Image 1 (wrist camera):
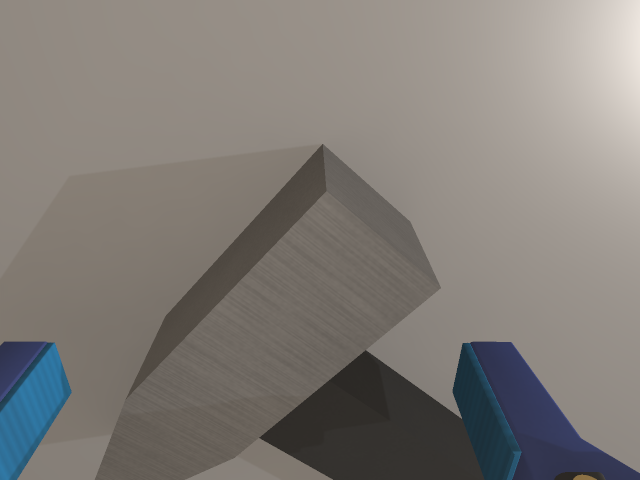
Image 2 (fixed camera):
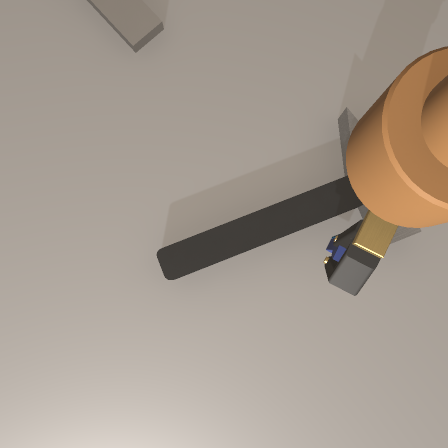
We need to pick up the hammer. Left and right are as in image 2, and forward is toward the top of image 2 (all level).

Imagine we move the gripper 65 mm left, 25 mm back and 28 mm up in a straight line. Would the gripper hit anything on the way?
Yes
